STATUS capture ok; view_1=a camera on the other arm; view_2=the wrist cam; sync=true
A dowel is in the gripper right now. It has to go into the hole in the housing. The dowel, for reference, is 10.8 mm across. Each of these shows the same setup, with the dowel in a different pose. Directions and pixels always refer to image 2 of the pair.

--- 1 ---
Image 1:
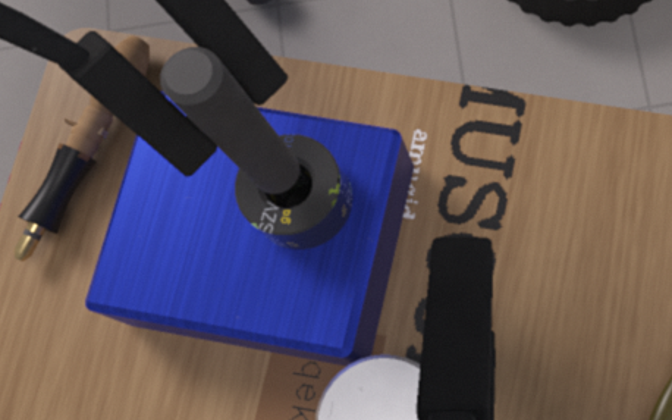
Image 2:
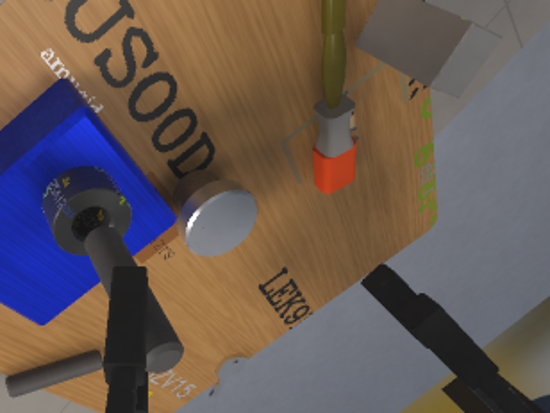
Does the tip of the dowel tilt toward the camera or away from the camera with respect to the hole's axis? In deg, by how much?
0.0 deg

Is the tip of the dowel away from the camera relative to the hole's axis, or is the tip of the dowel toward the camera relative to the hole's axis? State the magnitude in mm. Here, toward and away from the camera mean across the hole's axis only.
0.0 mm

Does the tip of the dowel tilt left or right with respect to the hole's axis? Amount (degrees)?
0.0 deg

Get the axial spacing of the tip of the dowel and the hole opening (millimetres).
6.7 mm

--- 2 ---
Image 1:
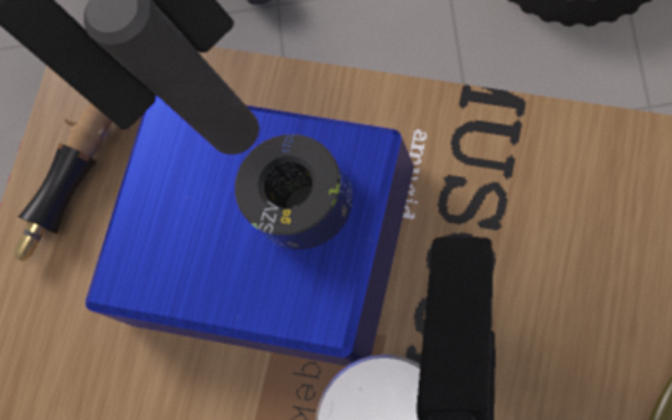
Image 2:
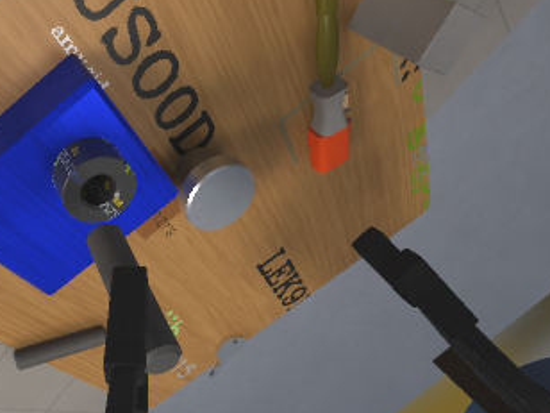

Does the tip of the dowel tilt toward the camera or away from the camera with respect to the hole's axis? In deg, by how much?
Toward, 0.8 deg

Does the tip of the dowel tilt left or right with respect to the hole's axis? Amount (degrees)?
Right, 2.3 deg

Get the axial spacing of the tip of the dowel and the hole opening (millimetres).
20.2 mm

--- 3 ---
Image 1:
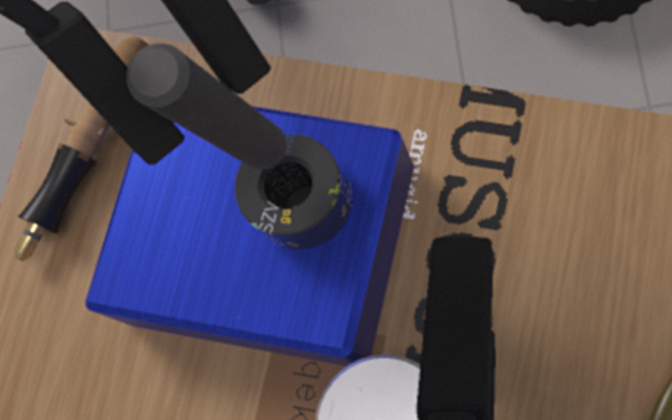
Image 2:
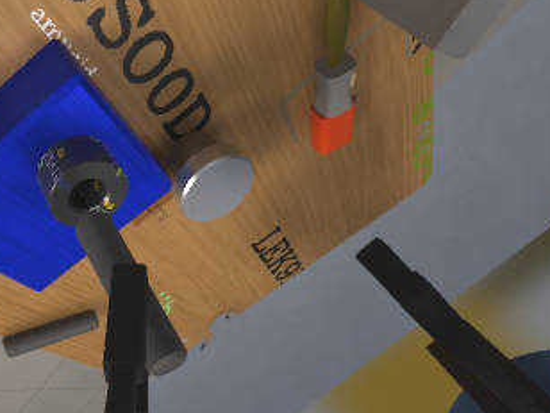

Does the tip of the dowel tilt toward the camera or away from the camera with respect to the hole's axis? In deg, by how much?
Toward, 8.1 deg

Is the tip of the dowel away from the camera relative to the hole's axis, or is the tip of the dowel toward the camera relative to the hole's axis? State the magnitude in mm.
Toward, 2.8 mm

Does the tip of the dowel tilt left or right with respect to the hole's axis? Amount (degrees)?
Left, 1.6 deg

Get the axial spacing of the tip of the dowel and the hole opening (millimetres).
12.2 mm

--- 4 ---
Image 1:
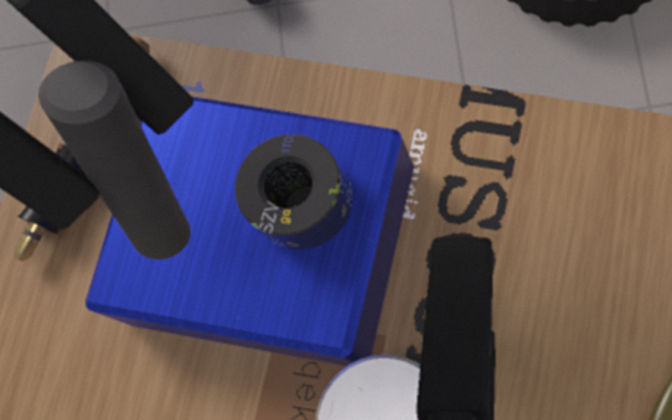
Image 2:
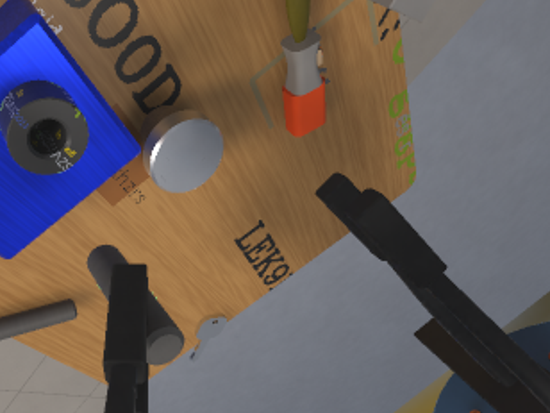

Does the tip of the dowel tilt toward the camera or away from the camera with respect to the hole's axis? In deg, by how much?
Away, 13.5 deg

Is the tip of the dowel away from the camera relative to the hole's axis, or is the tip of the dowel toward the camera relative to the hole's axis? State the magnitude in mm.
Away, 25.5 mm

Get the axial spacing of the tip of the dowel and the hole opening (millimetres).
30.1 mm
